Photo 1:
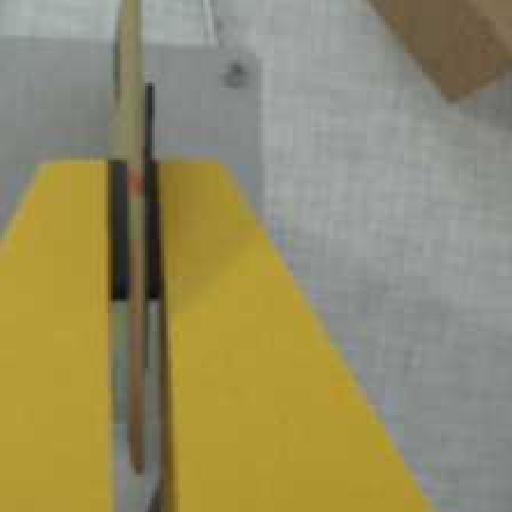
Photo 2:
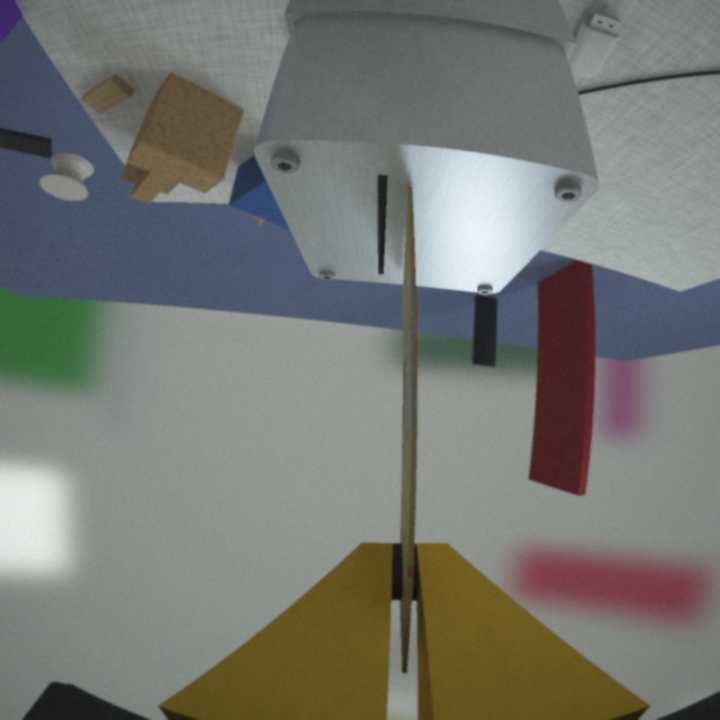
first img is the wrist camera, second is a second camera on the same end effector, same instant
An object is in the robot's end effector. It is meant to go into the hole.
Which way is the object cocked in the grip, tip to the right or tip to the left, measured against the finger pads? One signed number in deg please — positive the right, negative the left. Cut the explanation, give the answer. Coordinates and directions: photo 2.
0
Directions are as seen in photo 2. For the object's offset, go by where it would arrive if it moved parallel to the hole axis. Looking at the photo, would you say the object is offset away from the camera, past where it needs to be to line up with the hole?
Yes
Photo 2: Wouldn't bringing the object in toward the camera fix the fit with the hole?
Yes
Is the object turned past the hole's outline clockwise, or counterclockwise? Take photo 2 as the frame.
counterclockwise
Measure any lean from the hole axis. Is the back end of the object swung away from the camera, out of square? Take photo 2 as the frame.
No
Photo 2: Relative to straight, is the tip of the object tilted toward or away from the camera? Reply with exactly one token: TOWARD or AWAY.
AWAY
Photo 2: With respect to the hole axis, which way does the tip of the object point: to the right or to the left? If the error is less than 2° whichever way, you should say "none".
Left
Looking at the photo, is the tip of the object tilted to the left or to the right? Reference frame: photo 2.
To the left.
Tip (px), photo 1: (114, 209)
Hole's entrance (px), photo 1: (146, 224)
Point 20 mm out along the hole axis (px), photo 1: (162, 214)
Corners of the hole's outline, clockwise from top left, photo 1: (144, 85), (154, 85), (147, 367), (136, 367)
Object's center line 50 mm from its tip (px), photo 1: (124, 200)
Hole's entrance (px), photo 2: (381, 237)
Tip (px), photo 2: (406, 251)
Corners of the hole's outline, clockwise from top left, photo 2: (377, 175), (387, 176), (383, 274), (377, 273)
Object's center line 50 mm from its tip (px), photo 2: (407, 461)
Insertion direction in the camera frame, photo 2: [0.09, -0.99, 0.12]
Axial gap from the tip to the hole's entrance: 2 mm
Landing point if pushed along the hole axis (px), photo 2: (407, 243)
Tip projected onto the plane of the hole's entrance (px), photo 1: (112, 210)
